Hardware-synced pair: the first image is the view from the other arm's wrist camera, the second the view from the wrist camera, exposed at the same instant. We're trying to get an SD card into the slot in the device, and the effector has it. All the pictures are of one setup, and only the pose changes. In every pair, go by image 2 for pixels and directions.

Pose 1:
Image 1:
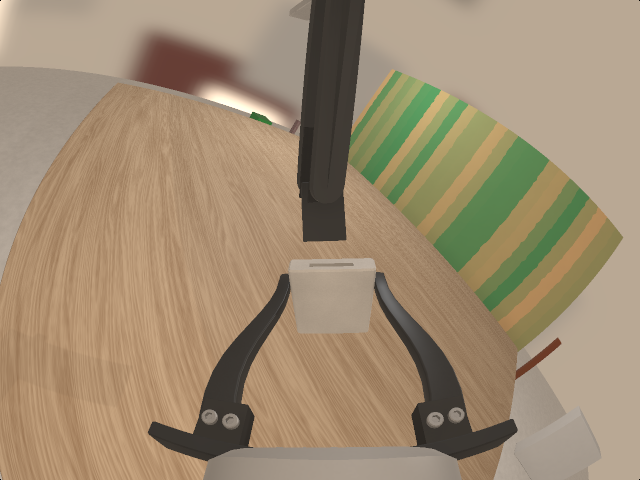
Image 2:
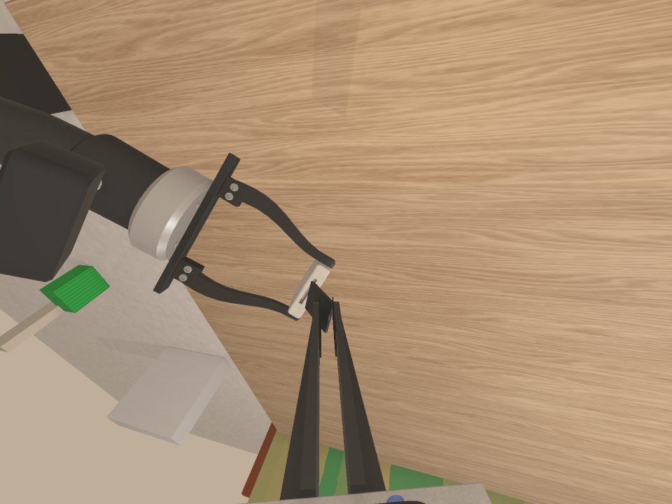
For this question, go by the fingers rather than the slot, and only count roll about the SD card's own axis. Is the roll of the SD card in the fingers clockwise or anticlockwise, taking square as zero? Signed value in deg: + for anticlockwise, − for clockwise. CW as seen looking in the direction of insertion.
-17
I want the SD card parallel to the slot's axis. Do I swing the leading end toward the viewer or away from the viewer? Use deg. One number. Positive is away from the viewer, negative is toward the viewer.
12

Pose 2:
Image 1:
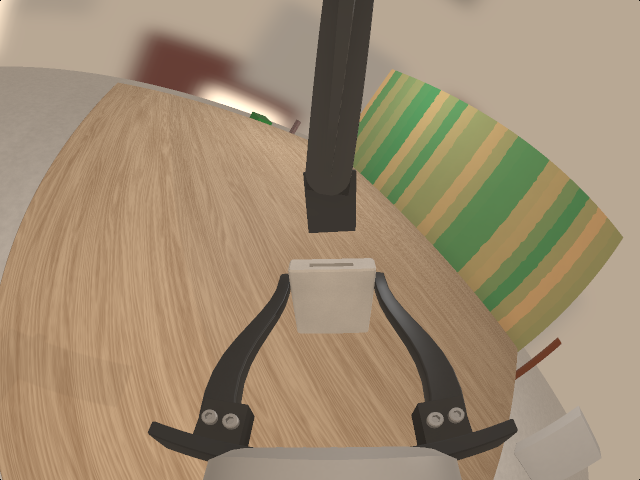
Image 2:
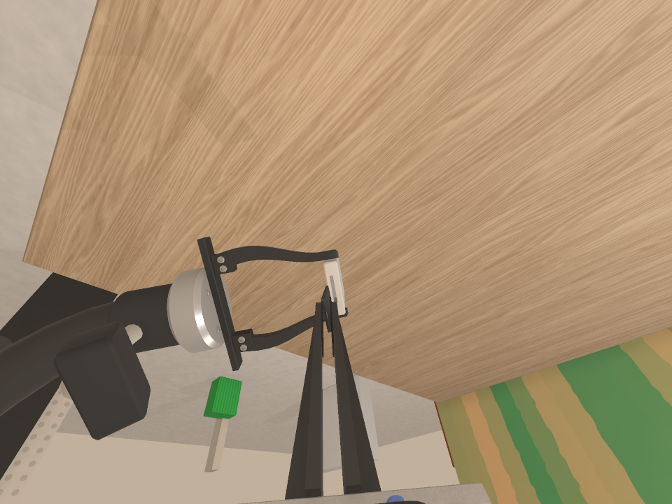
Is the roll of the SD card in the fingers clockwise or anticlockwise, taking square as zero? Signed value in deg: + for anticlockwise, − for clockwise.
10
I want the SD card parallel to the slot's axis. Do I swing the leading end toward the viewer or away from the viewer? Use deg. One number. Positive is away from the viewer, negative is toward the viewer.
0
